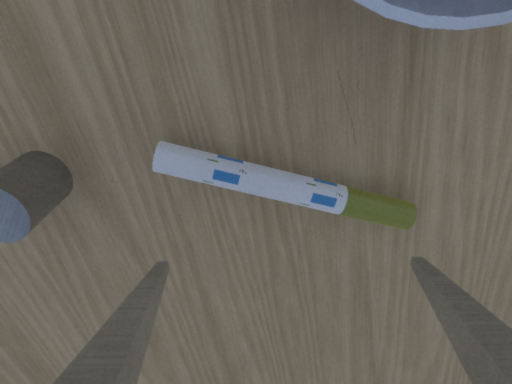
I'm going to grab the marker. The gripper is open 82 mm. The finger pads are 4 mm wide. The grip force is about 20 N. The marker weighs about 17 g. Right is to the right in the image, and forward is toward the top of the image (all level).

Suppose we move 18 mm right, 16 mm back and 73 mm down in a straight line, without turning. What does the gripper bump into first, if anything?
The marker
